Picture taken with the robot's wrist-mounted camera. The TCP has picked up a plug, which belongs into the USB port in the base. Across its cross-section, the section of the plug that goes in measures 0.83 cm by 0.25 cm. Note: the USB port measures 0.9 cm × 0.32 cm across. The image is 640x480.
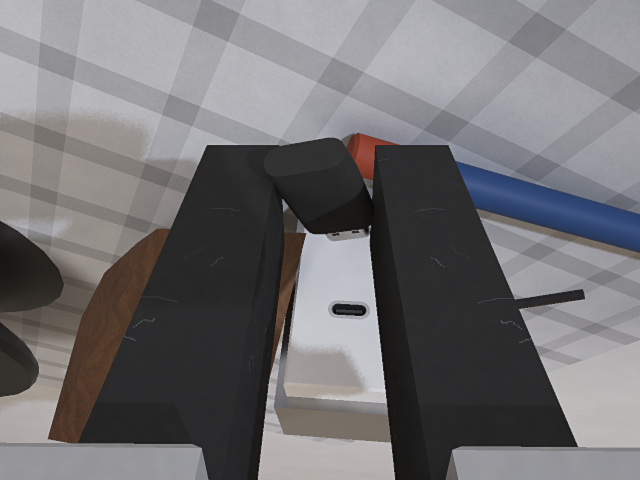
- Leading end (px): (349, 233)
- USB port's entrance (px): (348, 309)
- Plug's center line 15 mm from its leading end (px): (328, 199)
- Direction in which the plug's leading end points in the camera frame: [0.27, 0.36, 0.89]

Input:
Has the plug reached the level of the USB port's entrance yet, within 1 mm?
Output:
No
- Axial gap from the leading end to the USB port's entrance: 4.28 cm
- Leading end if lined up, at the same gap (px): (349, 211)
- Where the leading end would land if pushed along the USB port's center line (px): (348, 328)

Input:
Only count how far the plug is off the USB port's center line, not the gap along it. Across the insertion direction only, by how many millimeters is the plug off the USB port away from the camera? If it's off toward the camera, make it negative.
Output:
-5.3 mm

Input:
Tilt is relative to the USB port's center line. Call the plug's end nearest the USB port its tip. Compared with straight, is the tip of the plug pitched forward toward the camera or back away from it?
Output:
The tip is pitched back away from the camera.

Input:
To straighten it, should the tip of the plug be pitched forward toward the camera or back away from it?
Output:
The tip should be pitched forward toward the camera.

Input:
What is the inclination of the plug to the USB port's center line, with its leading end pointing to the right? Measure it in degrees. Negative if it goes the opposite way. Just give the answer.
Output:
13

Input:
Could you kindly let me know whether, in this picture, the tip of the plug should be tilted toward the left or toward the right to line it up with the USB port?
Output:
The tip should be tilted toward the left.
